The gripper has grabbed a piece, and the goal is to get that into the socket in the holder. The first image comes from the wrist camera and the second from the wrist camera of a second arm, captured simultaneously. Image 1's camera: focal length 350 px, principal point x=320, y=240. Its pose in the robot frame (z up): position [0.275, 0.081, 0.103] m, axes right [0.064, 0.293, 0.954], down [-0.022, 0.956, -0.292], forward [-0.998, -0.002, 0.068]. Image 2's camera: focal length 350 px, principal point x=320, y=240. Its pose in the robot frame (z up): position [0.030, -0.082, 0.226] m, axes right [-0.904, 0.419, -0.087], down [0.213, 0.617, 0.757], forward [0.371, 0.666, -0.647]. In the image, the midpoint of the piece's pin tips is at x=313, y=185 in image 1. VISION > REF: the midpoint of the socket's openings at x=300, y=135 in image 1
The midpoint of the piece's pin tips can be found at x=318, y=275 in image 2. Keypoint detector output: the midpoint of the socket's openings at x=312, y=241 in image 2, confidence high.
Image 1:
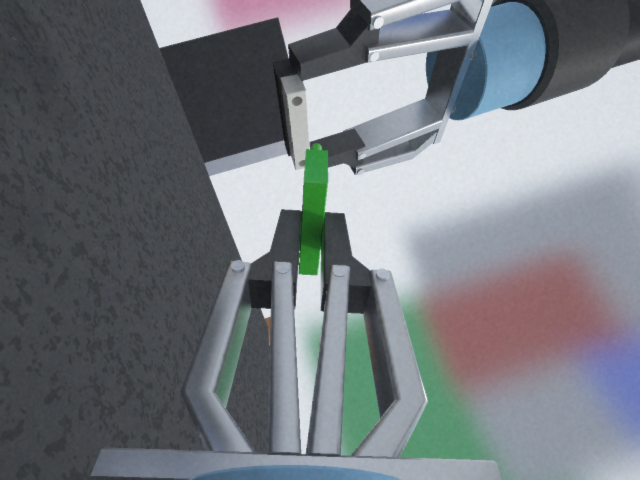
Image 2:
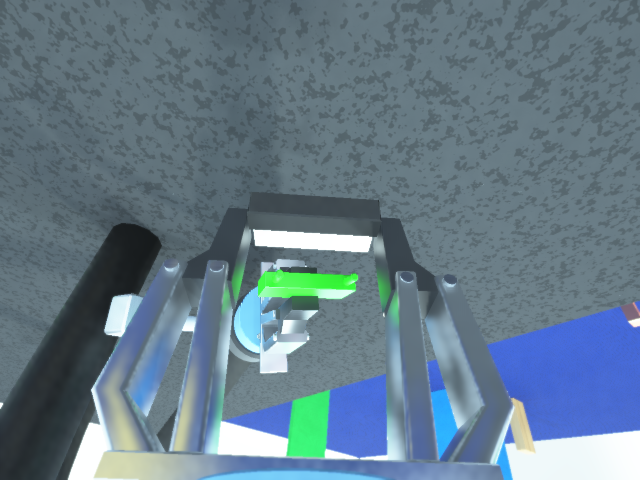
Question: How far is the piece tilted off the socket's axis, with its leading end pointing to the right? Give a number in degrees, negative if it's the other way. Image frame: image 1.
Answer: 12
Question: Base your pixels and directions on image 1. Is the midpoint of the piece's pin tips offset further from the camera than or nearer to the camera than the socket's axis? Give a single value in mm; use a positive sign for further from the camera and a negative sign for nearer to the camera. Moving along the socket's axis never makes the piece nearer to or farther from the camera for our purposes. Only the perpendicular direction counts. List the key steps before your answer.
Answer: Image 1: leading end at x=313, y=185, socket at x=300, y=135
Image 2: leading end at x=318, y=275, socket at x=312, y=241
Let g be the gap along the axis, d the offset away from image 1's camera, and s the offset to the right in image 1
s ≈ -1.7 mm
In image 1 it looks 24.2 mm out along the axis: 0.7 g + 0.72 d = 24.2
In image 2 it looks 5.0 mm across the axis (right is positive): 0.99 d - 0.14 s = 5.0
Solving: g = 29.6 mm, d = 4.8 mm
Answer: 4.8
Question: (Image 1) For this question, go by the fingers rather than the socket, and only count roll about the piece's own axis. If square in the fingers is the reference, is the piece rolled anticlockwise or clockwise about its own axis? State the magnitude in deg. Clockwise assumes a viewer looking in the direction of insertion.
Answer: 0°
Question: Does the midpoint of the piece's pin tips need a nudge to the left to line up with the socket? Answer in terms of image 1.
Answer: no
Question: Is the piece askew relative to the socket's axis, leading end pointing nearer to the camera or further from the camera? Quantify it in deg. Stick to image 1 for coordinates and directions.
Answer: further, 18°
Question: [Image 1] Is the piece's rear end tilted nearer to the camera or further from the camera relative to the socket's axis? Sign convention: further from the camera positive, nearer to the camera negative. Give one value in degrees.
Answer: -18
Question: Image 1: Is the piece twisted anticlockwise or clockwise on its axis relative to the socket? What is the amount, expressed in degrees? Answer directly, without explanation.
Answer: clockwise, 8°
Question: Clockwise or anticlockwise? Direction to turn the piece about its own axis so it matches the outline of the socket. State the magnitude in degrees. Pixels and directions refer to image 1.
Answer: anticlockwise, 8°
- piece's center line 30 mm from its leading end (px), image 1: x=311, y=227
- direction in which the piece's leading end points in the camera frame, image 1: [0.01, -0.70, 0.71]
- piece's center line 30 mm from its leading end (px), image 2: x=303, y=288
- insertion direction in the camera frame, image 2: [0.07, -0.62, -0.78]
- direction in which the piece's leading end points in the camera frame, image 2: [0.32, -0.36, -0.87]
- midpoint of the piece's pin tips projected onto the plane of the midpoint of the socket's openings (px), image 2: x=323, y=240
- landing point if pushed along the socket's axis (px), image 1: x=299, y=143
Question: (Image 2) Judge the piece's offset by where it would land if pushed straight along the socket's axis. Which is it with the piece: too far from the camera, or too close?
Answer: Too far from the camera, 1.1 mm.
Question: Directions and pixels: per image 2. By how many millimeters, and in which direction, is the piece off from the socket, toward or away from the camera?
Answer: 1.1 mm away from the camera
